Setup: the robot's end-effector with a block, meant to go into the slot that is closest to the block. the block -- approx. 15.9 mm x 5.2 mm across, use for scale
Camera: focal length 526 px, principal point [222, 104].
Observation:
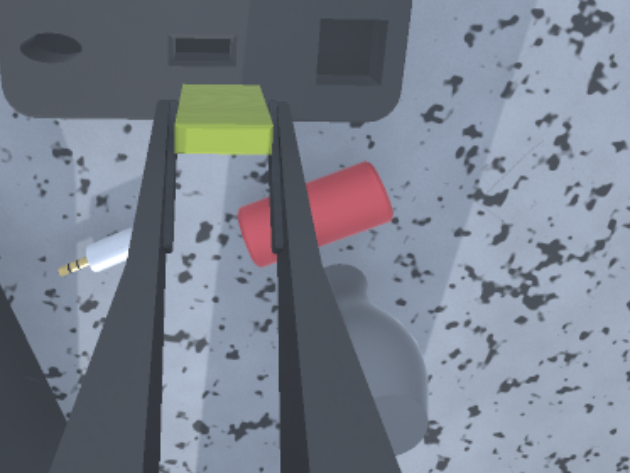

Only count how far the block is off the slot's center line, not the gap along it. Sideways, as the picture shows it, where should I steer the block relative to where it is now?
Further left
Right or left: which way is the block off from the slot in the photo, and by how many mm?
Right, 4.6 mm
